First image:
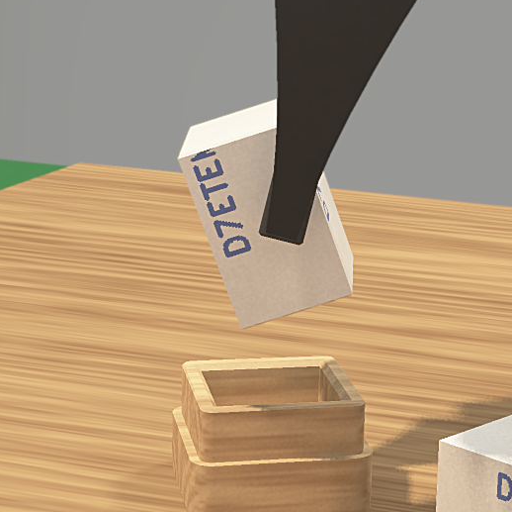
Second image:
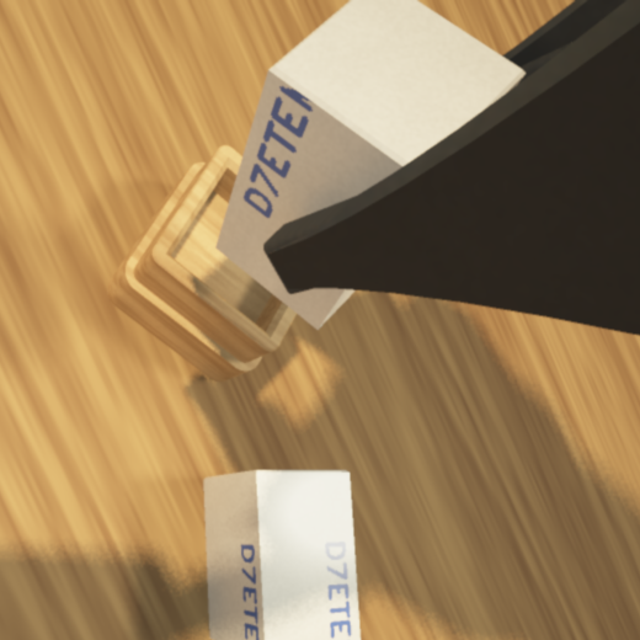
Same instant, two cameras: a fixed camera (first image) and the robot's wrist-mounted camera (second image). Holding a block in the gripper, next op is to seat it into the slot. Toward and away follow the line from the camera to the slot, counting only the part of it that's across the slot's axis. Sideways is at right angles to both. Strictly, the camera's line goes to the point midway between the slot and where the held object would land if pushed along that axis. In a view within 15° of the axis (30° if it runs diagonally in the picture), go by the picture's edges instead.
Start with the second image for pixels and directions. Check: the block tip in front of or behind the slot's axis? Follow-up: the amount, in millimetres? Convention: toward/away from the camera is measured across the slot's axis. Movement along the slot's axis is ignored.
8.1 mm in front
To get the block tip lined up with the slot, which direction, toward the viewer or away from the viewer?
Away
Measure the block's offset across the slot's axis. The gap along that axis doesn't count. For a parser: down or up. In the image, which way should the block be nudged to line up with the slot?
up
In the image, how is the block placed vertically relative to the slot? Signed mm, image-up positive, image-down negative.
-7.1 mm
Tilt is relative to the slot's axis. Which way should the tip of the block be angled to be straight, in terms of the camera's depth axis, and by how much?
Toward the camera, 7°
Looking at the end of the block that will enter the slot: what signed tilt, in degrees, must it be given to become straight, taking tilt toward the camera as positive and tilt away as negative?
7°
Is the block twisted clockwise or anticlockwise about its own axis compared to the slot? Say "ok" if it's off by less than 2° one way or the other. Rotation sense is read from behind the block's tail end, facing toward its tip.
Clockwise
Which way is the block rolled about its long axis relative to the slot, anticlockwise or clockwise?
Clockwise
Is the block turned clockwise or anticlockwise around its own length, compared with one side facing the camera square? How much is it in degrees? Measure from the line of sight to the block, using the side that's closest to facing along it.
15° clockwise
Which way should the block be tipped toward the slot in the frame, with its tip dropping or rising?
rising
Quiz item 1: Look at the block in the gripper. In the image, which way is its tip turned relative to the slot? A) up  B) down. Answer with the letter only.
B
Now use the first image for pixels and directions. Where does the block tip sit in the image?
x=299, y=293
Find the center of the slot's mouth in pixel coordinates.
x=271, y=381
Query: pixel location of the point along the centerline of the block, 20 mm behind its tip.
x=269, y=210
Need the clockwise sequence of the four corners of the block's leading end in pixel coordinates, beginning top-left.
x=251, y=291, x=351, y=259, x=350, y=295, x=244, y=329
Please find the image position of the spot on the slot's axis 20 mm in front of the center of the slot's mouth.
x=273, y=295
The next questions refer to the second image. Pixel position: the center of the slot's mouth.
x=249, y=246
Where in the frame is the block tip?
x=305, y=249
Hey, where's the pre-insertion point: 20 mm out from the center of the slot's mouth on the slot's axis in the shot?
x=302, y=206
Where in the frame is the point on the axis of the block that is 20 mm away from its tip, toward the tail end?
x=344, y=175
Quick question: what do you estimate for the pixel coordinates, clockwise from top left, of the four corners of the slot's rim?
x=230, y=164, x=318, y=240, x=268, y=330, x=172, y=253
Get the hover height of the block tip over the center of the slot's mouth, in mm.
23.0
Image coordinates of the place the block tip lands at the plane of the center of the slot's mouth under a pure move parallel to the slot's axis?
x=242, y=290
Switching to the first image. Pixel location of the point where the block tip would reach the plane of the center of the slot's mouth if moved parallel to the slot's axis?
x=296, y=395
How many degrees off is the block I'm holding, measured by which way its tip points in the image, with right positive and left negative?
20°
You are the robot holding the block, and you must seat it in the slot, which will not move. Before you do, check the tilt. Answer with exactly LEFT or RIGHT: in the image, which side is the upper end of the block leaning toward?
LEFT
